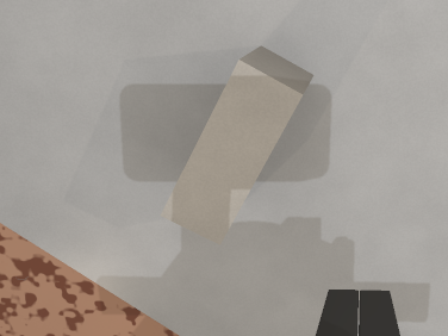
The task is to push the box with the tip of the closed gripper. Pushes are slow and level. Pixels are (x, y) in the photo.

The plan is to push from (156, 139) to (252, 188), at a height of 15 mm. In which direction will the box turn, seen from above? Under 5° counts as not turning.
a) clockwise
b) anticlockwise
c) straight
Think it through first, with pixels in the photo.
In the photo, it goes mostly right.
The center of mass is at (241, 141).
The push's line passes below the center of mass.
Pushing right, below the center of mass, turns it counterclockwise.
Answer: b
